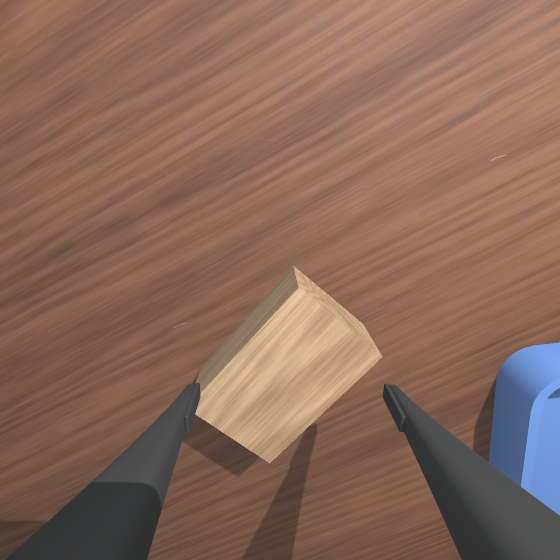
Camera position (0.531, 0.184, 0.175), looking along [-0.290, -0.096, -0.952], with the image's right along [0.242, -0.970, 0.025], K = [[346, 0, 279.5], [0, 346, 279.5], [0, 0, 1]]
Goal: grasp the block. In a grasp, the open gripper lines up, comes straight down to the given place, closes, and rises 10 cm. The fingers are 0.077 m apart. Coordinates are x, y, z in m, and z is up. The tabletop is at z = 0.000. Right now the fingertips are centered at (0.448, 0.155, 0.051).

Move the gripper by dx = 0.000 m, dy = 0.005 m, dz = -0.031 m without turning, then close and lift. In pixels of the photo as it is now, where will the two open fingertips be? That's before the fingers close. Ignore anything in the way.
(201, 350) and (354, 351)

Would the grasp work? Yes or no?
No
